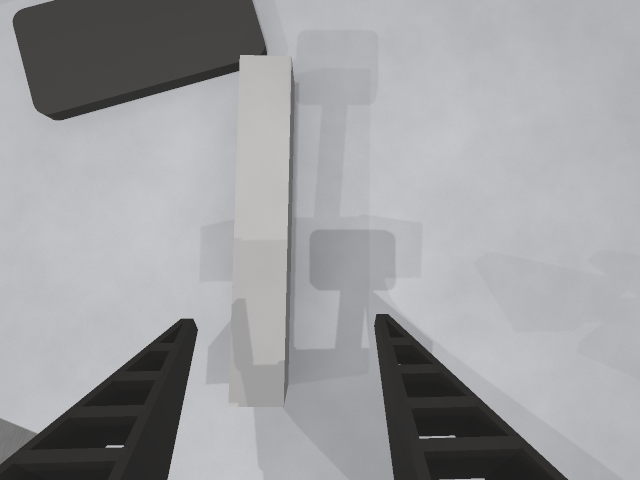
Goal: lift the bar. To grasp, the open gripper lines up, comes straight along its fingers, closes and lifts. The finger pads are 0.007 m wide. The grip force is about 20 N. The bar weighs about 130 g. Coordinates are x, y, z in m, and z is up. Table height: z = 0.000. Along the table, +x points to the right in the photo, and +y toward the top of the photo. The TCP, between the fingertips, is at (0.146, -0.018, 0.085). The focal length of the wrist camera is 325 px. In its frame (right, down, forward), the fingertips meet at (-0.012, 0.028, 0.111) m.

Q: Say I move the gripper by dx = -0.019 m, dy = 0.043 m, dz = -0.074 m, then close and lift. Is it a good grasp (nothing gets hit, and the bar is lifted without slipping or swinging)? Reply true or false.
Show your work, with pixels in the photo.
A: Open fingertips: (211, 223) and (317, 221)
Their height above the table: 0.012 m
Way in: clear.
The fingers overlap it by 0.028 m from their tips.
Width at the pads: 0.028 m
Once gripped, the pads press on it head-on.
Weight: about 130 g
Center of mass: (265, 227)
The pads can hold that.
Answer: true

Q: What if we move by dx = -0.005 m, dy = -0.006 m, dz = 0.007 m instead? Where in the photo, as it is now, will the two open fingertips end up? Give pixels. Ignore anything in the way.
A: (172, 347) and (365, 342)

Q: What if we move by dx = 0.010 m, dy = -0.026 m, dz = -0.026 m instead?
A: (240, 376) and (387, 373)
